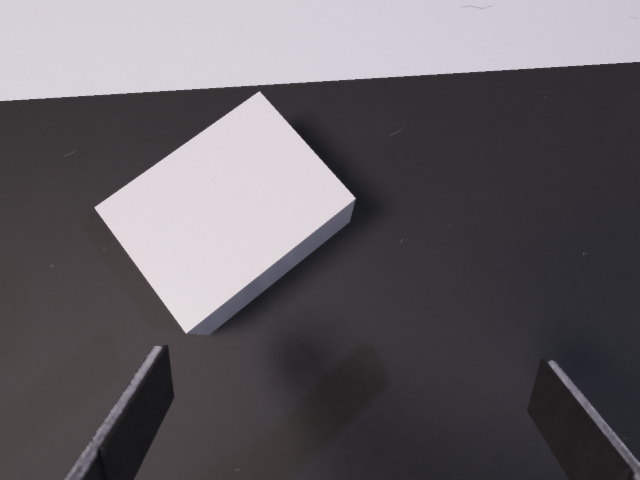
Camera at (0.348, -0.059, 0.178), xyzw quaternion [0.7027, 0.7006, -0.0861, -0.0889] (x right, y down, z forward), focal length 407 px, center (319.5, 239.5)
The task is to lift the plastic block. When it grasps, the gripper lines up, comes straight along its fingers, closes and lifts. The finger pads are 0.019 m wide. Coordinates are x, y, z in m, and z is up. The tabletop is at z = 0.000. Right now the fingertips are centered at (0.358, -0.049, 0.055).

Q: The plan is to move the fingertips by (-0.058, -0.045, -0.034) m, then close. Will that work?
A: Yes

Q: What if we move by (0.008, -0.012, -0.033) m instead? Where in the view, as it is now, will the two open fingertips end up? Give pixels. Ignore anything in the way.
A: (168, 387) and (456, 398)

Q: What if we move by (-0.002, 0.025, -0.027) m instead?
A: (270, 359) and (565, 370)
